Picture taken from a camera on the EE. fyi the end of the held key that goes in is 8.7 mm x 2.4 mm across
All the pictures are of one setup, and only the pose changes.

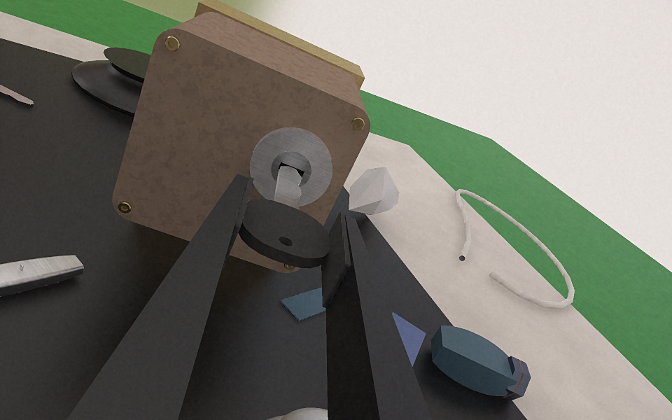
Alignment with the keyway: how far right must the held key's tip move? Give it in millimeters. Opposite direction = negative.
0
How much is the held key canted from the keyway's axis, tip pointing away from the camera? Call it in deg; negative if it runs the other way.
0.0
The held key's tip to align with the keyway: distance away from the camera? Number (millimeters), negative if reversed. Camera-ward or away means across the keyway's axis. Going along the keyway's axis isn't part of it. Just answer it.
0
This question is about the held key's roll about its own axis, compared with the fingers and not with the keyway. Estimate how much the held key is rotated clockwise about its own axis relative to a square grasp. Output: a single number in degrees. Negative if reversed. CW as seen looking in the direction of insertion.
0.0
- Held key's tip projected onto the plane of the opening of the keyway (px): [291, 170]
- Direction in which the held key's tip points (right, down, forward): [-0.04, -0.45, 0.89]

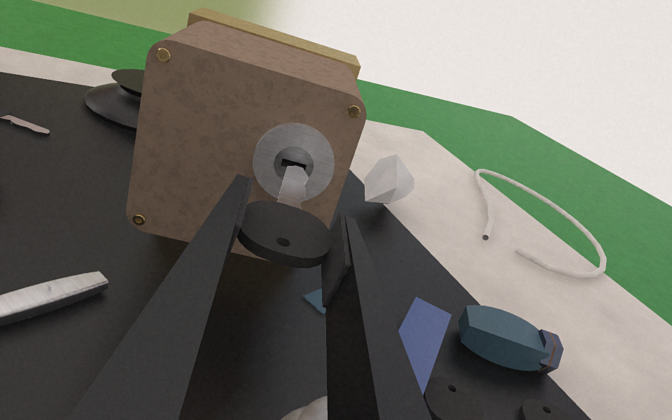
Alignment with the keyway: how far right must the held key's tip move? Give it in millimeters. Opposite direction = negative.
-2
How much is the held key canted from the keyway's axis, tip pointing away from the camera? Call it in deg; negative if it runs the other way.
-1.0
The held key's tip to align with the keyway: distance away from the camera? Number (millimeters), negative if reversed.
0
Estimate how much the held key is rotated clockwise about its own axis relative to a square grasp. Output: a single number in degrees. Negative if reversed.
-4.9
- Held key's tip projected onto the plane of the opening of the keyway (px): [298, 166]
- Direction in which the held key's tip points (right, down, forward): [0.02, -0.46, 0.89]

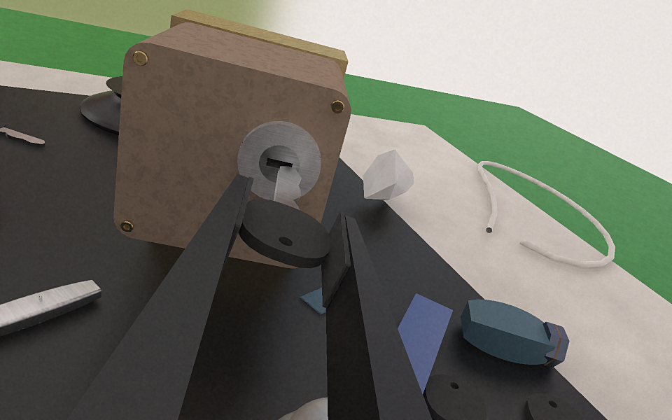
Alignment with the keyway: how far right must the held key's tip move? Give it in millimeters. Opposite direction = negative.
-4
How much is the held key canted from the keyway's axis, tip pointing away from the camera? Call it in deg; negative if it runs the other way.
0.0
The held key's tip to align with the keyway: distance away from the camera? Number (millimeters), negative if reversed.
-2
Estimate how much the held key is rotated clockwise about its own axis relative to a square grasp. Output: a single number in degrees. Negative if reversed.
0.0
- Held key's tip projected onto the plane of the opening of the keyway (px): [290, 170]
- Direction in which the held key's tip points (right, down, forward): [-0.05, -0.45, 0.89]

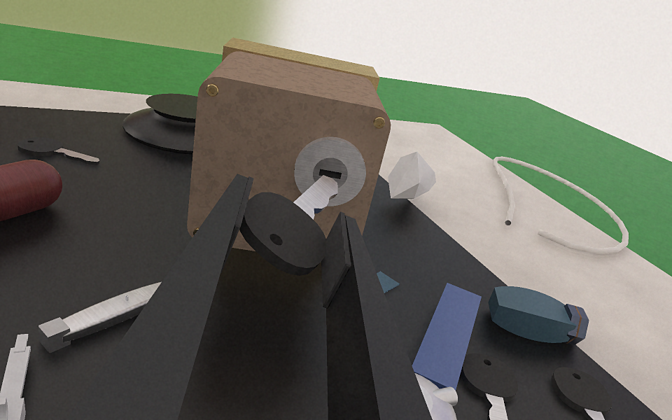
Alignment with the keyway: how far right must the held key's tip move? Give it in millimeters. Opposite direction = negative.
-1
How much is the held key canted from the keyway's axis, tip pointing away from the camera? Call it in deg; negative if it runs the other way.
+6.7
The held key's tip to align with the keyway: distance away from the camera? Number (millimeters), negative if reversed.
+7
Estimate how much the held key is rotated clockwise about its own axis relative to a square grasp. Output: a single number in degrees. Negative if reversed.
+12.3
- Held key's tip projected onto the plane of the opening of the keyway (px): [330, 157]
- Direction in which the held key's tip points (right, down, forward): [0.30, -0.36, 0.89]

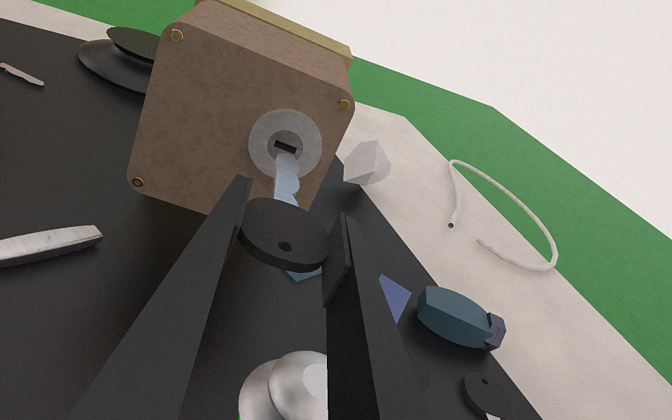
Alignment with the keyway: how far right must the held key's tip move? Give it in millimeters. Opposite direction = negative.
-2
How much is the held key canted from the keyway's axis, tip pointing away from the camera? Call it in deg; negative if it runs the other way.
-4.0
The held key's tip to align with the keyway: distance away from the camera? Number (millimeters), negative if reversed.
+7
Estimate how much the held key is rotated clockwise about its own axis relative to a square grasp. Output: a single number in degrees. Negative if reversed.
+0.2
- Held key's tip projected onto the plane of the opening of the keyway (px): [291, 131]
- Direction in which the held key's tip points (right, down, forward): [-0.05, -0.57, 0.82]

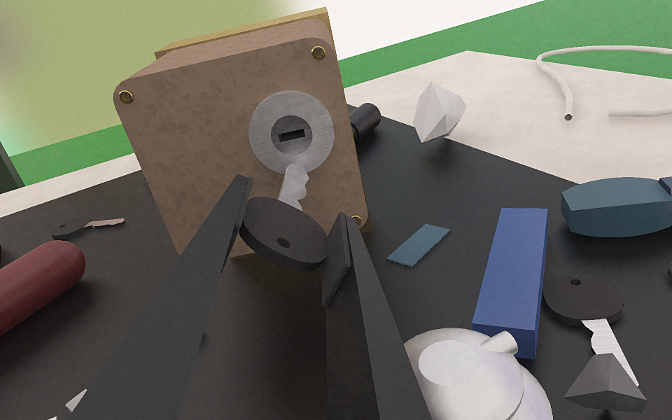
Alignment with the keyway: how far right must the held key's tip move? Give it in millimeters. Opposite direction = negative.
-4
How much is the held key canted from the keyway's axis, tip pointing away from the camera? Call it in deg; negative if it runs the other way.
-1.5
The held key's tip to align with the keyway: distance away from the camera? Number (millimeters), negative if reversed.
-12
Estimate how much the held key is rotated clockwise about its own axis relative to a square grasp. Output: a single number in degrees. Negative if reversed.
+4.5
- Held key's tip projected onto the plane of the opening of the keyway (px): [299, 168]
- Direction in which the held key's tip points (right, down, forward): [0.03, -0.47, 0.88]

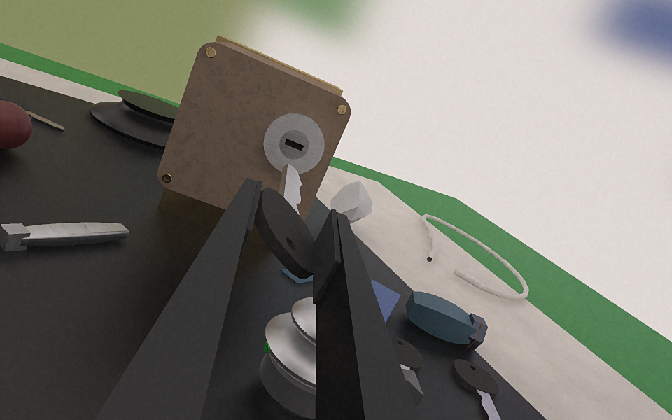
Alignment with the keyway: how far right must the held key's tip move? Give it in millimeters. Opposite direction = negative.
+2
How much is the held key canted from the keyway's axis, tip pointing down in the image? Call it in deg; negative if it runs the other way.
-7.9
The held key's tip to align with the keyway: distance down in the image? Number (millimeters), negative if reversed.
+4
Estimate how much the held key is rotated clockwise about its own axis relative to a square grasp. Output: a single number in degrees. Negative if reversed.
+30.9
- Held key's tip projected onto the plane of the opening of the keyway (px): [289, 137]
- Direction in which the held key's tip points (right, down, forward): [-0.04, -0.45, 0.89]

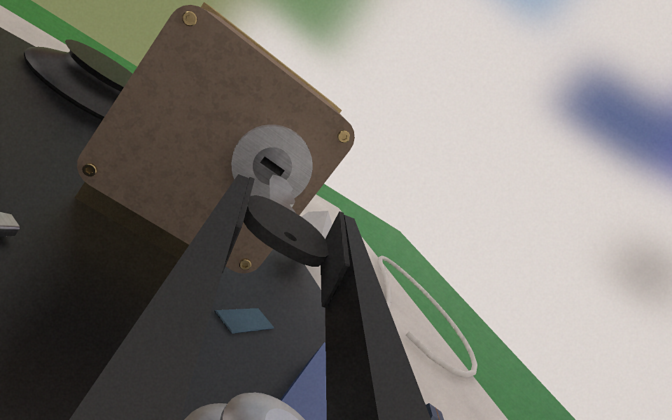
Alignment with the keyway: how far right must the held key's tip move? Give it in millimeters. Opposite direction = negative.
-3
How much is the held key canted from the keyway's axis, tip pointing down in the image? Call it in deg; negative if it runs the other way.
-1.6
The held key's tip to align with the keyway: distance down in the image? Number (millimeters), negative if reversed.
-4
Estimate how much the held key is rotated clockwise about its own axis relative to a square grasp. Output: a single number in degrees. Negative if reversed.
+10.3
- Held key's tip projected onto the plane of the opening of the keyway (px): [280, 176]
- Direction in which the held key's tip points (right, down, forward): [-0.13, -0.36, 0.92]
